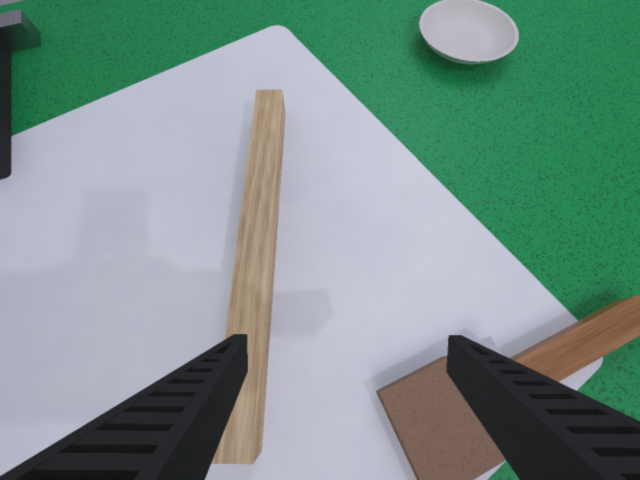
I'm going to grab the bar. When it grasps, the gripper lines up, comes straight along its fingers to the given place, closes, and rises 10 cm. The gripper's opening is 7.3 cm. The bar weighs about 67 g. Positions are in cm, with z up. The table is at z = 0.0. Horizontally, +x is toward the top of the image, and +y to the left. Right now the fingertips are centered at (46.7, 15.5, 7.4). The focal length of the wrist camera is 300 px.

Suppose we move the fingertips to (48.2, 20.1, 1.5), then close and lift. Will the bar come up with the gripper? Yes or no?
Yes

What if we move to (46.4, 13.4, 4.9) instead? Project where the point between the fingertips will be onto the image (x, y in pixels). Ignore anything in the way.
(390, 360)

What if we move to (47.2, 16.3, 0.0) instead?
(323, 348)

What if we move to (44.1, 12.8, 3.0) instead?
(399, 416)

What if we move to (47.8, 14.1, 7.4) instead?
(384, 321)

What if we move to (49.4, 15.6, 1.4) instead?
(334, 307)

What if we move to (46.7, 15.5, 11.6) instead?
(362, 345)

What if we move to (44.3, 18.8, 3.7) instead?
(269, 411)

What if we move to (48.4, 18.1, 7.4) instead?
(278, 305)
